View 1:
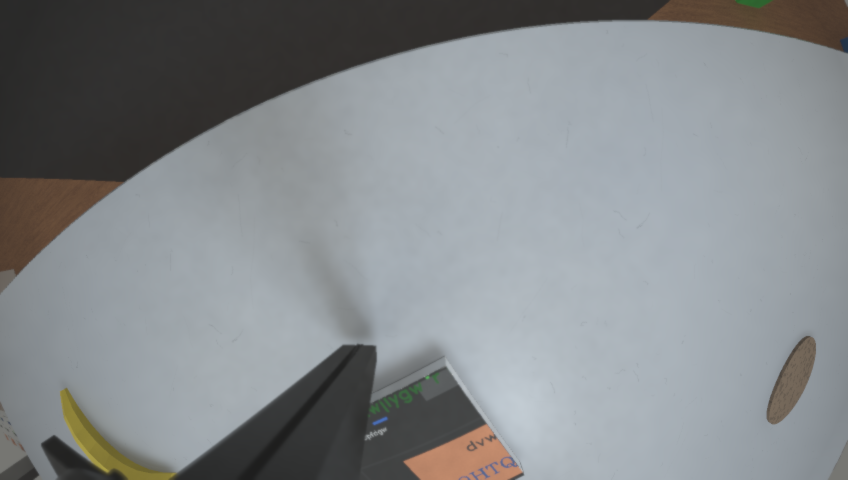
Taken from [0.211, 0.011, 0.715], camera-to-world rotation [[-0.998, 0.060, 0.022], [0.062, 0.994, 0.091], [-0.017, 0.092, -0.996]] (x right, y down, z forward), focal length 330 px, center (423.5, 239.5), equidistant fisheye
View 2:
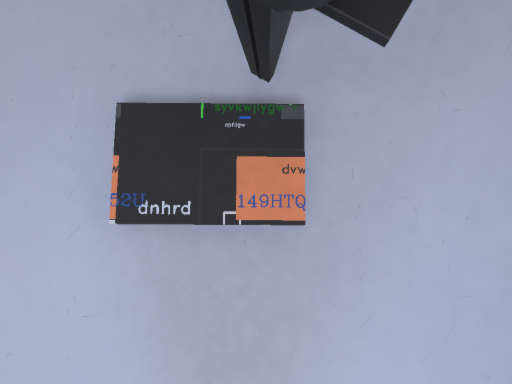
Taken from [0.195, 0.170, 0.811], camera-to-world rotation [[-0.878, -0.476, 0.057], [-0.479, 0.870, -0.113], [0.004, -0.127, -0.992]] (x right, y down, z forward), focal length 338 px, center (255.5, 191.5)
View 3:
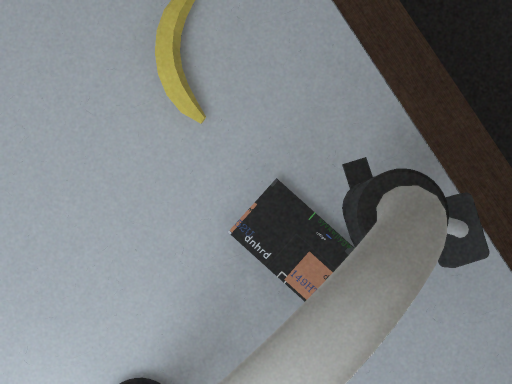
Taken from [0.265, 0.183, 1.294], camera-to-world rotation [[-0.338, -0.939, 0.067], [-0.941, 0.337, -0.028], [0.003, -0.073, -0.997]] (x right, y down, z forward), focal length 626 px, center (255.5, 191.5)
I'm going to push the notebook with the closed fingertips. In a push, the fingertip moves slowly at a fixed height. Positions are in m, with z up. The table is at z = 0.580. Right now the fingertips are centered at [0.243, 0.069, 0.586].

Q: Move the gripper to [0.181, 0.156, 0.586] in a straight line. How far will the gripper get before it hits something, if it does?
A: About 0.016 m
